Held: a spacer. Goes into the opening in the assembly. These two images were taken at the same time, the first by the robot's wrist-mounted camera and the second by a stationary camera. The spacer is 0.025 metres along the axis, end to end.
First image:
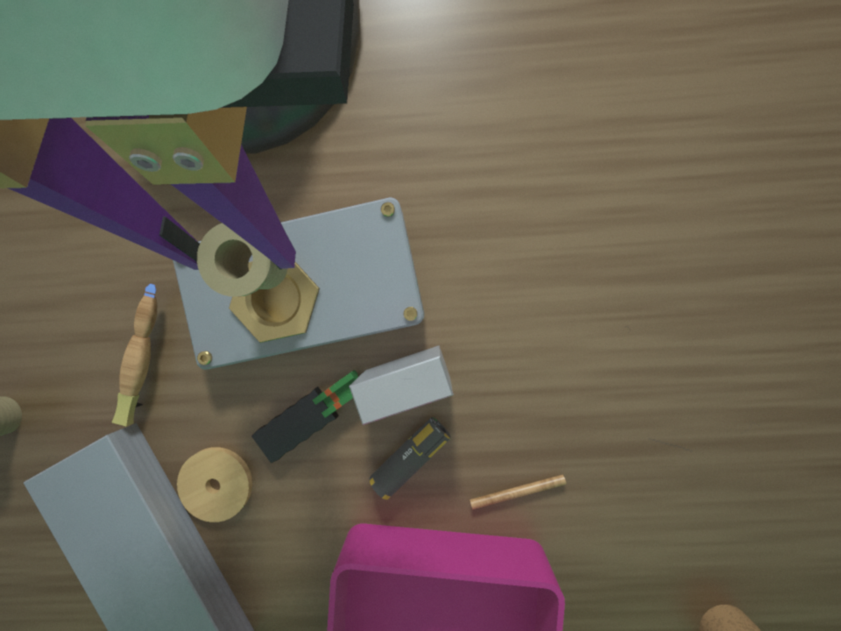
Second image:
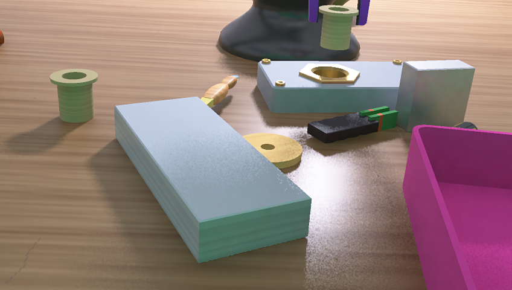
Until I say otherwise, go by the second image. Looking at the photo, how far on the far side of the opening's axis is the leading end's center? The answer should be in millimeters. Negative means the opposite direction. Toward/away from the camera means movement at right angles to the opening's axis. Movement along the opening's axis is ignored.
+13.5
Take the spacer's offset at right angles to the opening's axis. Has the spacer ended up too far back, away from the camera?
Yes
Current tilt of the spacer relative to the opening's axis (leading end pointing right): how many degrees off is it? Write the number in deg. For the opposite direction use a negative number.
0
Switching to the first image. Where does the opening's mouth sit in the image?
(273, 298)
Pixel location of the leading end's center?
(264, 265)
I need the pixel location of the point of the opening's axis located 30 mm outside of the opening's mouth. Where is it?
(239, 297)
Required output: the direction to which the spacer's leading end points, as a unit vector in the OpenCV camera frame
[0.04, -0.03, 1.00]
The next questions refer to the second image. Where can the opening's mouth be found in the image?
(329, 71)
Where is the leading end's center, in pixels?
(334, 46)
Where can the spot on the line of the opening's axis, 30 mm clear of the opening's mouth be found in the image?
(335, 26)
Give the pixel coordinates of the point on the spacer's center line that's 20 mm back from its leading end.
(337, 16)
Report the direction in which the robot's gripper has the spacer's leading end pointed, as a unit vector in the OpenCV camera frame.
[-0.05, 0.91, 0.42]
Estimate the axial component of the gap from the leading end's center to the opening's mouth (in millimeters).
13.9 mm
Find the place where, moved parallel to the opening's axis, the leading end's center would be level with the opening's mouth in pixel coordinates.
(332, 66)
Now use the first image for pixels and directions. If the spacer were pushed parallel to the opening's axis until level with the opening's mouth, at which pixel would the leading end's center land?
(278, 268)
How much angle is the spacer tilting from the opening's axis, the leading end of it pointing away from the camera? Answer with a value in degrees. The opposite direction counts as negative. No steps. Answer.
0
